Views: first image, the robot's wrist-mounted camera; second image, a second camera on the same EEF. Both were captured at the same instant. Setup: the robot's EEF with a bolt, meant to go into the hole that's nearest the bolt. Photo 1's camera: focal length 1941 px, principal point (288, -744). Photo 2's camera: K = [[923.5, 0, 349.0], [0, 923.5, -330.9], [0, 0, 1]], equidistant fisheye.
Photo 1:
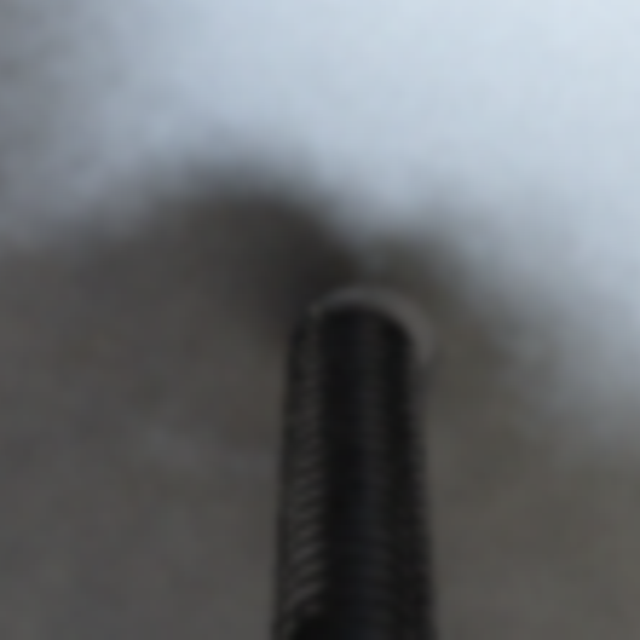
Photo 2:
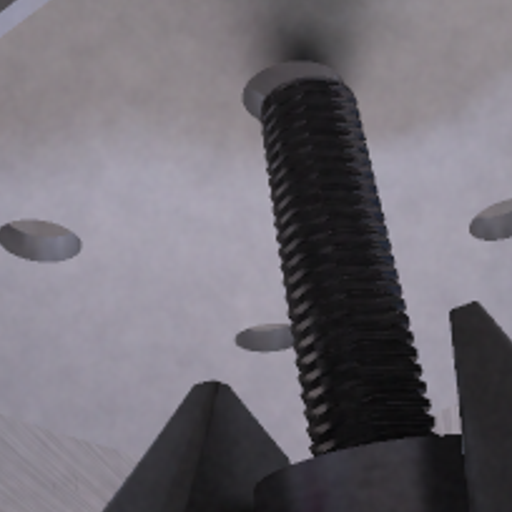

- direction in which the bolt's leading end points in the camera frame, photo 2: [-0.17, -0.39, 0.91]
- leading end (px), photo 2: (307, 105)
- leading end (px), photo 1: (353, 362)
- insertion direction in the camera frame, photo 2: [-0.16, -0.40, 0.90]
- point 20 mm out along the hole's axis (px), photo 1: (375, 551)
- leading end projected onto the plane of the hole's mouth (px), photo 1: (352, 349)
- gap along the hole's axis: 1.6 mm
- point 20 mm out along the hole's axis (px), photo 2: (321, 260)
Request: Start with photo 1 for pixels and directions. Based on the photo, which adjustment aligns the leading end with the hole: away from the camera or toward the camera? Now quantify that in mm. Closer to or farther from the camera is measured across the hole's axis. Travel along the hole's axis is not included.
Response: 0.5 mm away
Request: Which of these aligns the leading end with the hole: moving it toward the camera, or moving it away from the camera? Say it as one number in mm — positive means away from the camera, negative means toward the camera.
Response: 0.5
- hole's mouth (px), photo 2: (294, 95)
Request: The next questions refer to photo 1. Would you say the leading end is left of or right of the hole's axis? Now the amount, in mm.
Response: 1.1 mm left
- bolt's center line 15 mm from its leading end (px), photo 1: (353, 508)
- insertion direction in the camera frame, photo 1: [0.02, -0.05, 1.00]
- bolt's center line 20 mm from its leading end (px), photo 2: (339, 272)
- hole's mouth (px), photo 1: (368, 355)
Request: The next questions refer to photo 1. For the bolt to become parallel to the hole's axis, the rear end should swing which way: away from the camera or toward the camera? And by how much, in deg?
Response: 0.5° toward
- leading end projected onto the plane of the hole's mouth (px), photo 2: (305, 93)
